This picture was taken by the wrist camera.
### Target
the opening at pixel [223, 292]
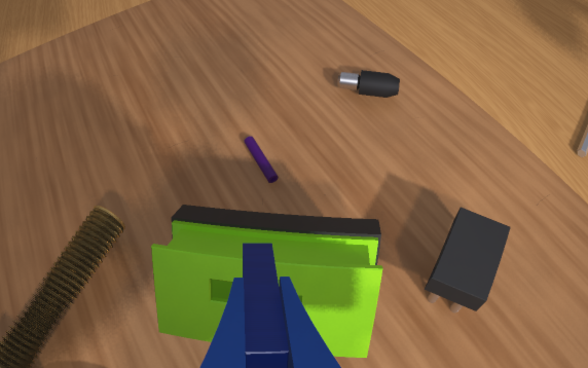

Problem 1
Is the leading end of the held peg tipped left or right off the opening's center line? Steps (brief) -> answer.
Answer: Leading end at [257, 255]
30 mm back along its center line: [262, 319]
If it were straight, that would be at [232, 317]
The difference has a component of 28.3 px right
At about 4.52 px/mm, that's 28.3 / 4.52 = 6.3 mm
Its back end leans asin(6.3 / 30) = 12° that way, so its leading end points left
=> left
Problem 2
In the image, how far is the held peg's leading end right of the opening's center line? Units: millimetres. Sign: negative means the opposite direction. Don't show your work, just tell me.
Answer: +5.0
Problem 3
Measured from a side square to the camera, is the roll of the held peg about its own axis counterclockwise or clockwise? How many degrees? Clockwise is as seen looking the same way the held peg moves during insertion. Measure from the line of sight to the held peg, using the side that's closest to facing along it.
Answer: clockwise, 5 degrees
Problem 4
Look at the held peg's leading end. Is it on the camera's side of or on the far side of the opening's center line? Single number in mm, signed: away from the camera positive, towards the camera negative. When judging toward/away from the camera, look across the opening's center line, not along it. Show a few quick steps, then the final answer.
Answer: Leading end at [257, 255], opening at [223, 292]
Gap along the axis ≈ 11.9 mm
Pushed straight in, it lands at [264, 236]
Its miss has a component of 66.8 px towards the camera
Scale that way ≈ 2.61 px/mm
Offset = 66.8 / 2.61 = 25.6 mm
=> -25.6
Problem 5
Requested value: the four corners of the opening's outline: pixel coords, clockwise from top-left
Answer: [209, 279], [235, 283], [235, 304], [210, 300]
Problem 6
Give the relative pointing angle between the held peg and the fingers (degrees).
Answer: 10 degrees
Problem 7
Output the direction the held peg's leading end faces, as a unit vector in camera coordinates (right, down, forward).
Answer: [-0.01, -0.14, 0.99]
